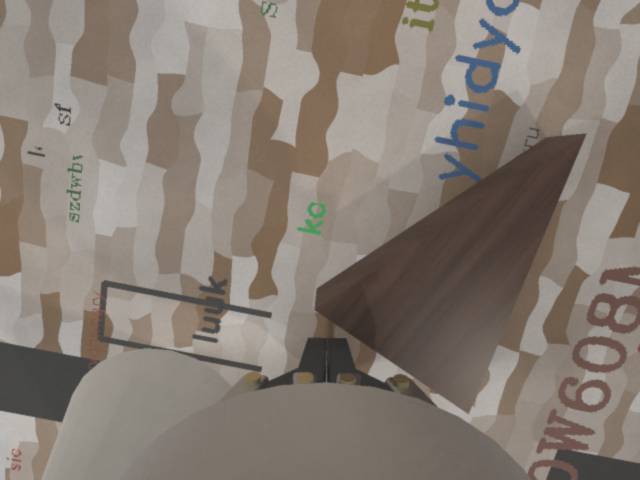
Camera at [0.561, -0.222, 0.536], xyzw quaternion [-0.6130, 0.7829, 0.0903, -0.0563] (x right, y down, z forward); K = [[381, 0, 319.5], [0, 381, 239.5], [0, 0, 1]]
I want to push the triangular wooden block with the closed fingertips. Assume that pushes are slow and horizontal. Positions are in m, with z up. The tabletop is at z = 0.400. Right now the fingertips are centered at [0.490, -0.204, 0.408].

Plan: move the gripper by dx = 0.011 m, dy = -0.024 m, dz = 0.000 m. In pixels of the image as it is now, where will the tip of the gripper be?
[385, 319]

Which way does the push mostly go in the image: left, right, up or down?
right

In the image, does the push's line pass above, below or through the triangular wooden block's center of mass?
Through it

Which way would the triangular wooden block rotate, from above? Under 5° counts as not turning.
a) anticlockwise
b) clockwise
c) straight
c

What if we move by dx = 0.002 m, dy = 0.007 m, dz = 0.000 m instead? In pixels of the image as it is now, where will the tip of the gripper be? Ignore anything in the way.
[307, 361]
